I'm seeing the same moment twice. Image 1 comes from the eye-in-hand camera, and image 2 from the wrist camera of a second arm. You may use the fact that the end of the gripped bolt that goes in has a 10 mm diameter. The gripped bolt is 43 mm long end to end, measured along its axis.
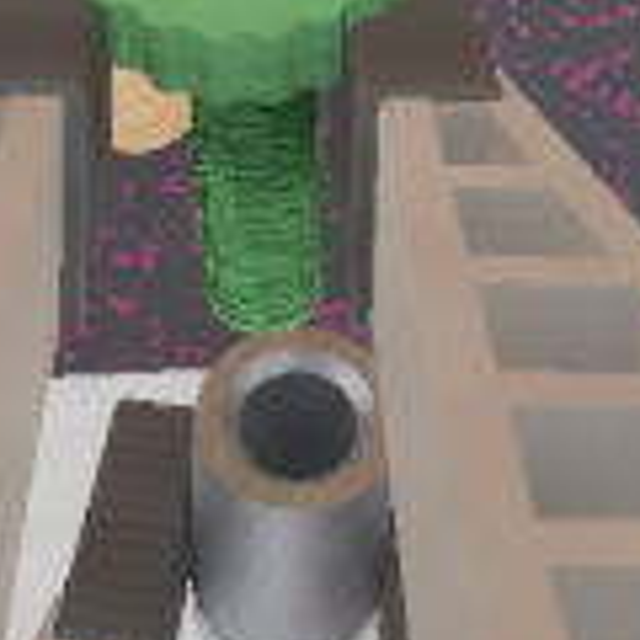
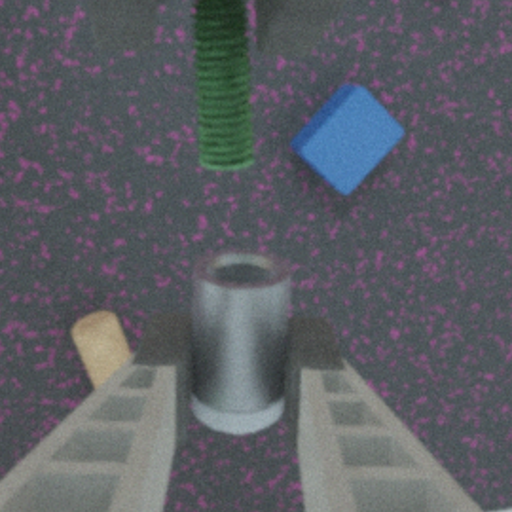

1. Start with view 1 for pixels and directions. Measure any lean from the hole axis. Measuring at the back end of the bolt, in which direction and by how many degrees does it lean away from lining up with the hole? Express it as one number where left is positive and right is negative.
+4°

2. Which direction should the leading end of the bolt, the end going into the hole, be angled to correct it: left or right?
left

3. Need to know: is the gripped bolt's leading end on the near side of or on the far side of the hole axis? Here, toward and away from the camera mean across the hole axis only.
near side

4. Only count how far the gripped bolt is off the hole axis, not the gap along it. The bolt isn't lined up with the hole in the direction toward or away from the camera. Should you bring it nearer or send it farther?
Farther
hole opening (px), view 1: [298, 414]
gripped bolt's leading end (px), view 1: [264, 286]
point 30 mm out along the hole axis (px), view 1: [313, 204]
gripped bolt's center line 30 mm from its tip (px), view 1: [250, 38]
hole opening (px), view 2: [242, 267]
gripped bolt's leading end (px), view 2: [227, 162]
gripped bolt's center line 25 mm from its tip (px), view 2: [220, 16]
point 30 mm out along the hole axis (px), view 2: [247, 113]
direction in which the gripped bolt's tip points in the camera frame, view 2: [0.02, 0.92, 0.38]
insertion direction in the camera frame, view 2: [-0.05, 0.92, 0.38]
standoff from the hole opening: 21.5 mm
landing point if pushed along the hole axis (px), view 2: [224, 272]
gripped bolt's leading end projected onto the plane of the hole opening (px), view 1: [257, 433]
